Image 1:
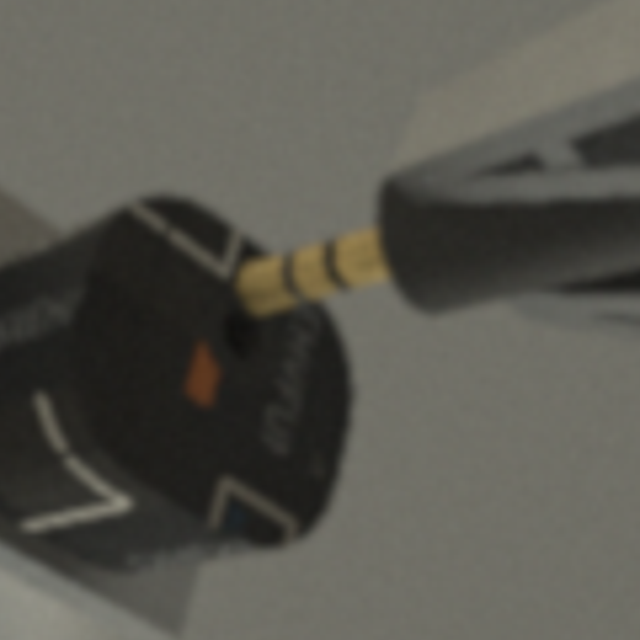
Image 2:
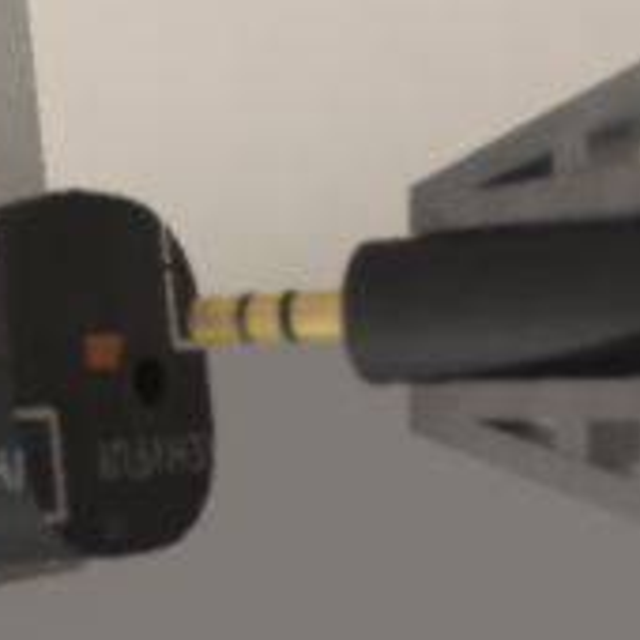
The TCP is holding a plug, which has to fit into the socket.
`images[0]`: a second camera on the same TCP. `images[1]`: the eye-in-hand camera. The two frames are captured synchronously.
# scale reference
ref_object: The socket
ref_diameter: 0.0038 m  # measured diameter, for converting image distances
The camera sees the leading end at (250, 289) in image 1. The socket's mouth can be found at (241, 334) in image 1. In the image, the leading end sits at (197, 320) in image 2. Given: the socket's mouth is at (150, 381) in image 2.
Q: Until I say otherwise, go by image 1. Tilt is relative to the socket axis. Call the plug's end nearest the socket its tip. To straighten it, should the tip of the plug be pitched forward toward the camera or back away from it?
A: The tip should be pitched back away from the camera.
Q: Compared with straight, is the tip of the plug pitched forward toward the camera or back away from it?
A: The tip is pitched forward toward the camera.
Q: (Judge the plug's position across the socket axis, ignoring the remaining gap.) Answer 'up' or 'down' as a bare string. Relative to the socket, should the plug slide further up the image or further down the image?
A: down
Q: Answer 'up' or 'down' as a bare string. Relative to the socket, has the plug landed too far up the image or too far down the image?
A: up
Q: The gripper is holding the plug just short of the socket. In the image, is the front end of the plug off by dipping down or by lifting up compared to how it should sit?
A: up
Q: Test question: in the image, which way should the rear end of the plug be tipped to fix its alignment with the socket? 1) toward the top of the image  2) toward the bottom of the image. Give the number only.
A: 1
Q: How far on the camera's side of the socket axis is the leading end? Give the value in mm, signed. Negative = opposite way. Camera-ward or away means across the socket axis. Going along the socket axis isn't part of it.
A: 3
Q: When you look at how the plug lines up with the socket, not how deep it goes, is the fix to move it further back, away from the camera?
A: Yes
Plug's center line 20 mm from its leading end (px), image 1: (502, 218)
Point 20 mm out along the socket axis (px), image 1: (457, 264)
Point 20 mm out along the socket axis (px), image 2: (391, 344)
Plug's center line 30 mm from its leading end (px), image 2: (616, 301)
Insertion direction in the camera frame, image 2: [-0.80, 0.11, 0.59]
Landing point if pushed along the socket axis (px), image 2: (146, 329)
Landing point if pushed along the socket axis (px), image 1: (205, 305)
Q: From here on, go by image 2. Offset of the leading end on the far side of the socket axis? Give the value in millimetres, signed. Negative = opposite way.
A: 1
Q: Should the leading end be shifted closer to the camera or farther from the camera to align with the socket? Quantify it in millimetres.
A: Closer, 1 mm
